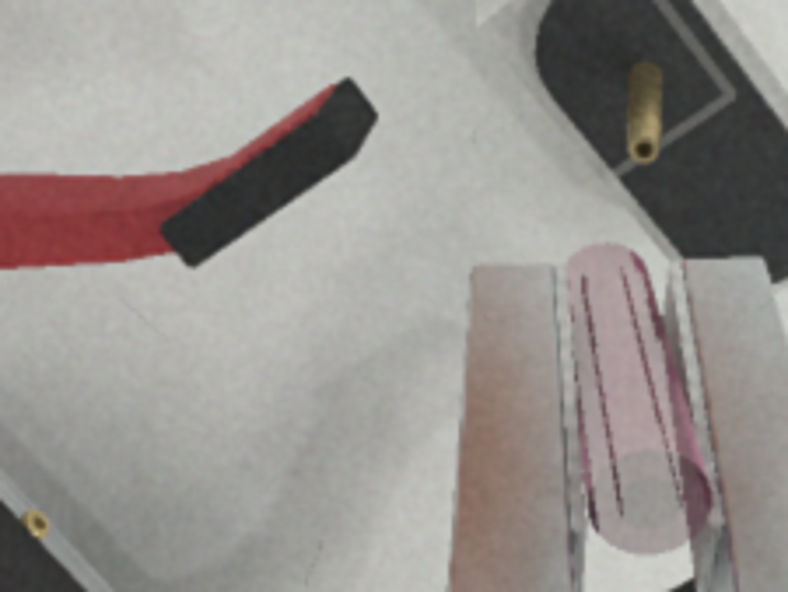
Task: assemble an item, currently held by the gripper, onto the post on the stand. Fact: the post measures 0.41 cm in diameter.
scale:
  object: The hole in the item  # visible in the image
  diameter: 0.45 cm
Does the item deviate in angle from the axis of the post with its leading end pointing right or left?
Left
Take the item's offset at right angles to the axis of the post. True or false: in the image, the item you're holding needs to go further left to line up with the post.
False
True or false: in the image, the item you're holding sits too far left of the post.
True
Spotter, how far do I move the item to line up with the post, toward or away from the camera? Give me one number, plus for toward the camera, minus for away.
+5 mm
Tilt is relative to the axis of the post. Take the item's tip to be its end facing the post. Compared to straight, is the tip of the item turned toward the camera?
No
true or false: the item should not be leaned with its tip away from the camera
true
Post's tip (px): (643, 149)
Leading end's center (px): (603, 283)
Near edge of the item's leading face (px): (604, 241)
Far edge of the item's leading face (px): (602, 324)
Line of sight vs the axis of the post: 24°
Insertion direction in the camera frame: [0.12, -0.53, 0.84]
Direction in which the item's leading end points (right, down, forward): [0.00, -0.44, 0.90]
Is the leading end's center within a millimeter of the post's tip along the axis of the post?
No
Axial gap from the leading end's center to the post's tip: 21 mm
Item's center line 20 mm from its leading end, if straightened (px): (596, 400)
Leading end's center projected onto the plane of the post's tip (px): (610, 189)
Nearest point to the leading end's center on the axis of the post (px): (642, 240)
